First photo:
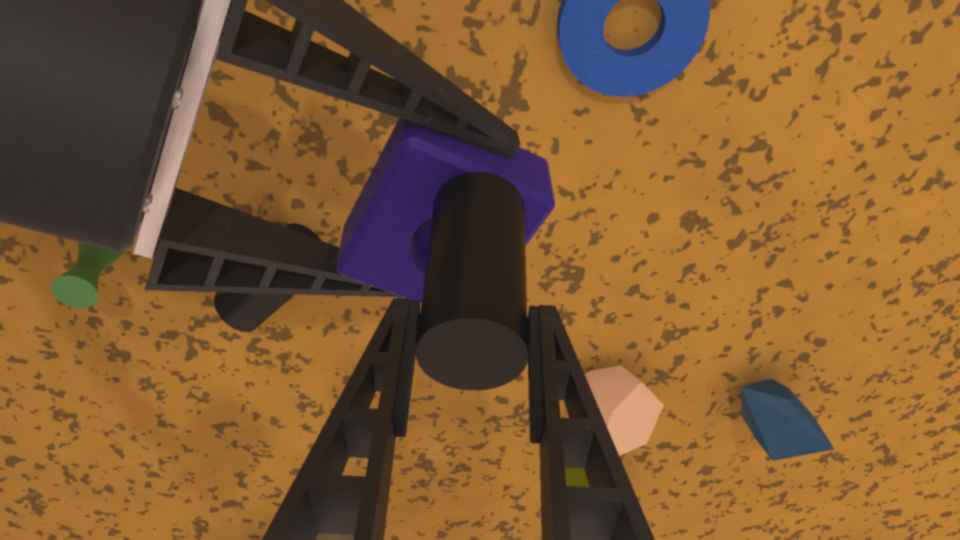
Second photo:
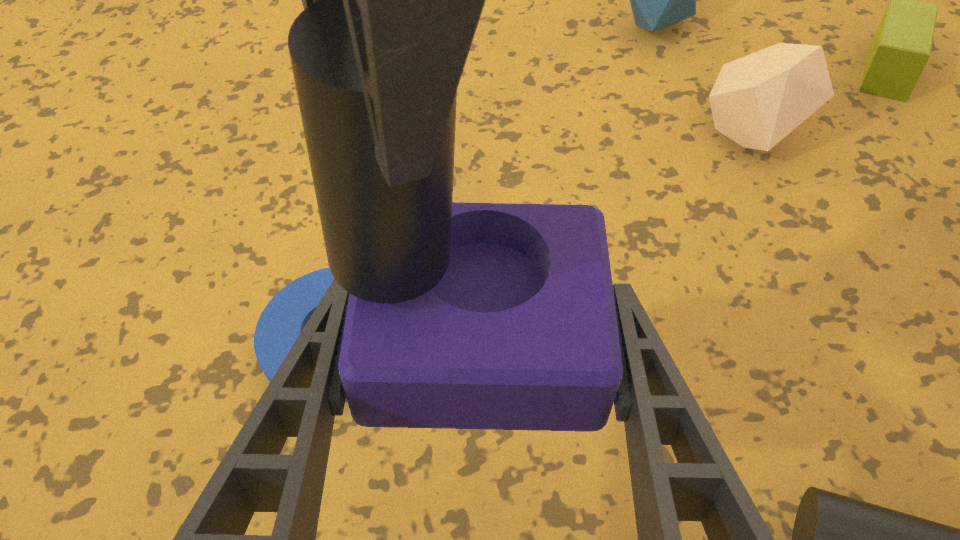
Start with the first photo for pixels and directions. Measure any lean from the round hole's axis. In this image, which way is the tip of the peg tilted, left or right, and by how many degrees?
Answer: Right, 3 degrees

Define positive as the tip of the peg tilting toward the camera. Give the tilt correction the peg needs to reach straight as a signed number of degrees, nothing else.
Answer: -2

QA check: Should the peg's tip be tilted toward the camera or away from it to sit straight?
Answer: The tip should be tilted 2° away from the camera.

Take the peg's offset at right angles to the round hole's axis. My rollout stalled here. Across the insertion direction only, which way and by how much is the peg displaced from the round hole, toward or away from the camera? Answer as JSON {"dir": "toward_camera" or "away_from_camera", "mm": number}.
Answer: {"dir": "toward_camera", "mm": 18.7}

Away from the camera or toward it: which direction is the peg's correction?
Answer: Away from the camera.

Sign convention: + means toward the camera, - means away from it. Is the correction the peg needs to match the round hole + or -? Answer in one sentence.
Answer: The correction is -.

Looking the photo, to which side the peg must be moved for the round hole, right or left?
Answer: Left

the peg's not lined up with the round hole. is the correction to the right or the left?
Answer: to the left

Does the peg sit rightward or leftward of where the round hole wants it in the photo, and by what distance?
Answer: Rightward, 6.2 mm
